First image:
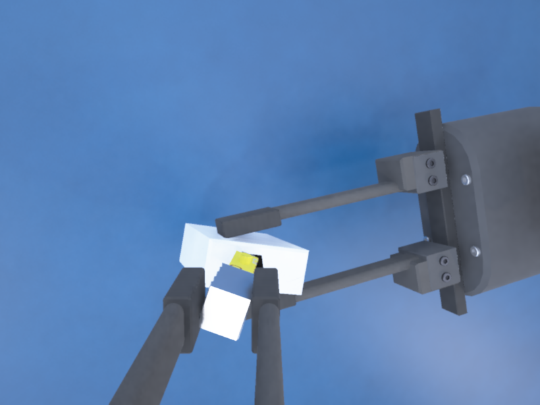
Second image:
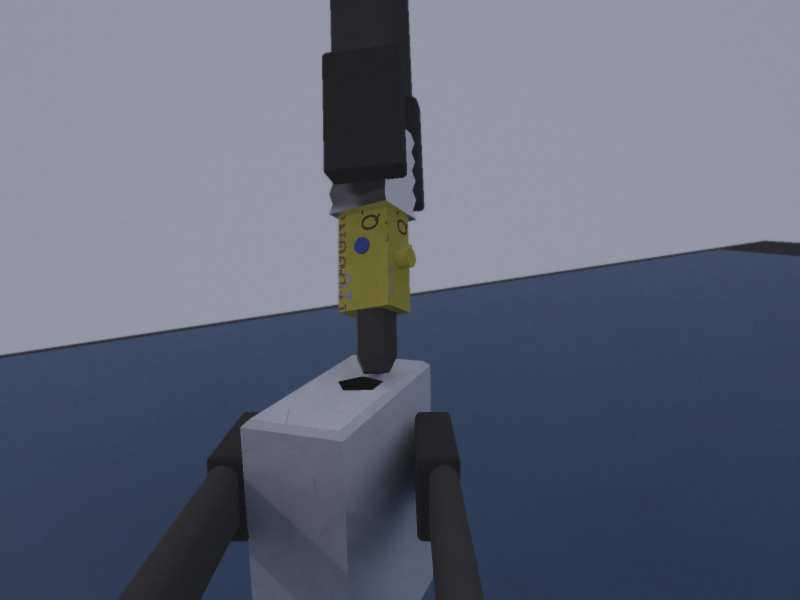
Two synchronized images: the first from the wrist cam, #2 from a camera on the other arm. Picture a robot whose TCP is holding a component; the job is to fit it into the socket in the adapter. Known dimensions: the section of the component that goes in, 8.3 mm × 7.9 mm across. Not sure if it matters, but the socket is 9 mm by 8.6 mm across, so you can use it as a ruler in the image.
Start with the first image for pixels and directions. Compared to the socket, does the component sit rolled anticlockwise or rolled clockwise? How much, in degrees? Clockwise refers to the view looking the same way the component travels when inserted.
8.1° clockwise

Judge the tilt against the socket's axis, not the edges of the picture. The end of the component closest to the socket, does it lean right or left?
It leans right.

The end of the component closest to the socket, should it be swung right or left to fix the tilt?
It should be swung left.

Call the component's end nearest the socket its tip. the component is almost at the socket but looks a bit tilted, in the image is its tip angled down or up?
its tip is angled up.

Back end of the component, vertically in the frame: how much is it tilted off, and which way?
4.8°, down

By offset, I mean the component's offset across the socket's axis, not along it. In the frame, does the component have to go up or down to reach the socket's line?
It has to go down in the frame.

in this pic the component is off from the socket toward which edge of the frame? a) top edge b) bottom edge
a
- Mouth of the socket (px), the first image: [253, 263]
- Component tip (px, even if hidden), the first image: [246, 259]
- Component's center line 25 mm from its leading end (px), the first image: [237, 280]
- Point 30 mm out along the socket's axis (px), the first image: [282, 281]
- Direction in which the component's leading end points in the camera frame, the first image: [0.07, -0.16, 0.98]
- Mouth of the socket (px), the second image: [359, 383]
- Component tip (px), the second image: [375, 372]
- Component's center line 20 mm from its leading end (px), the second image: [374, 275]
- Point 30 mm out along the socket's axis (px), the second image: [354, 227]
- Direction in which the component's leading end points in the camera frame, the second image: [0.02, 0.97, -0.25]
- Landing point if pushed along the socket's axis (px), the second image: [375, 378]
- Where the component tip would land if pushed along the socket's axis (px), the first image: [245, 258]

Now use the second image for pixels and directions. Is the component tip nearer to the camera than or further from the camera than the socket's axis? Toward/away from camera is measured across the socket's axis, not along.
Further

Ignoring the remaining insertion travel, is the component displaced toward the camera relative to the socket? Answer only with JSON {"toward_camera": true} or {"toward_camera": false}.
{"toward_camera": false}

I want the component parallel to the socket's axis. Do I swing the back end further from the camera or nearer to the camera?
Nearer

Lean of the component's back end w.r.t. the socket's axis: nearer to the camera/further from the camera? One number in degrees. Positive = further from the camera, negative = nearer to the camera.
25.3
